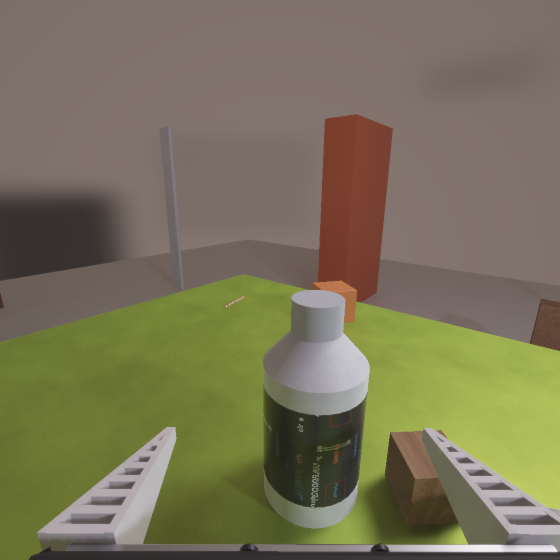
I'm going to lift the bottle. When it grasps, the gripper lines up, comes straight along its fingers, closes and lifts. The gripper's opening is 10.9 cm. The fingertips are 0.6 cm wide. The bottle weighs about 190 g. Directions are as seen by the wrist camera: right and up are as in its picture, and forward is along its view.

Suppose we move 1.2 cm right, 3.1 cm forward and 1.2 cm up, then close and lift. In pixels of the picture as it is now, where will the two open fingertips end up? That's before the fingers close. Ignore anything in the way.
(216, 381) and (418, 382)

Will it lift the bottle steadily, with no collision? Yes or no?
Yes

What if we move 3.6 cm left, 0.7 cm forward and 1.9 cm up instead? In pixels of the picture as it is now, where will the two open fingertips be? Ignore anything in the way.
(103, 384) and (339, 385)

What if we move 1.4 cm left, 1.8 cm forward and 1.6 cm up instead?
(160, 383) and (379, 384)
